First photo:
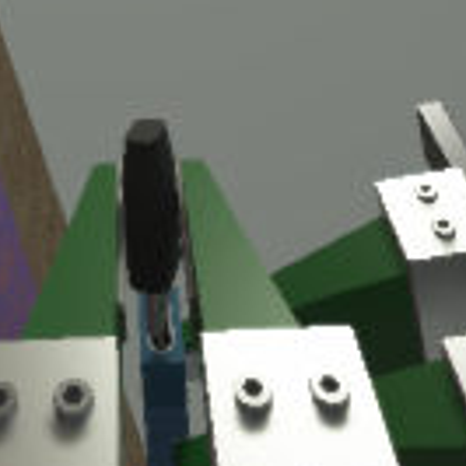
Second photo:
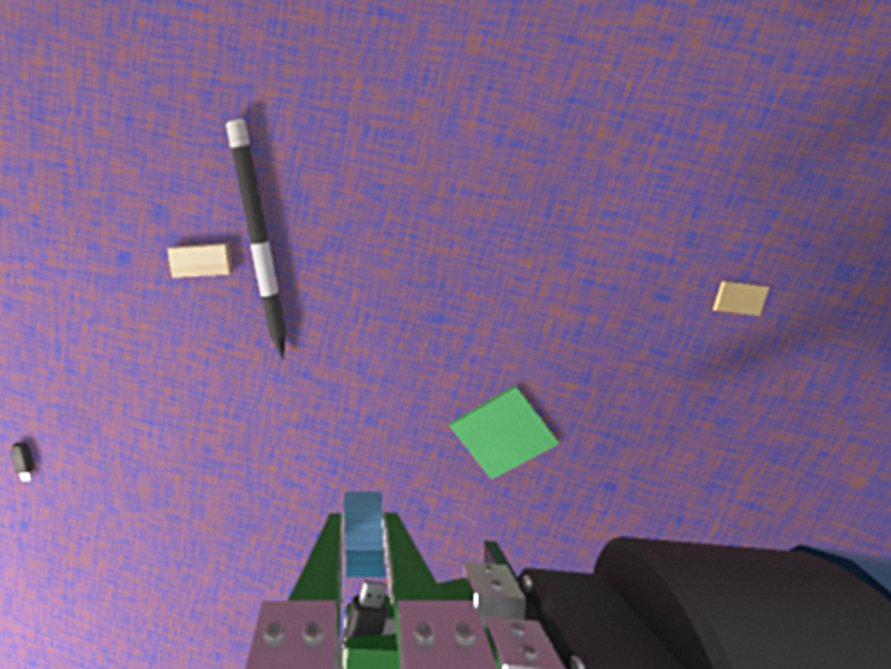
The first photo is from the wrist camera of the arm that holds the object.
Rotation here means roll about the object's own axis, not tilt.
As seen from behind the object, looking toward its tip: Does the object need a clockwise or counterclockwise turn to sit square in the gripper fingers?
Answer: counterclockwise
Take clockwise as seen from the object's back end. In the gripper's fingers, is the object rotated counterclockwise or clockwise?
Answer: clockwise
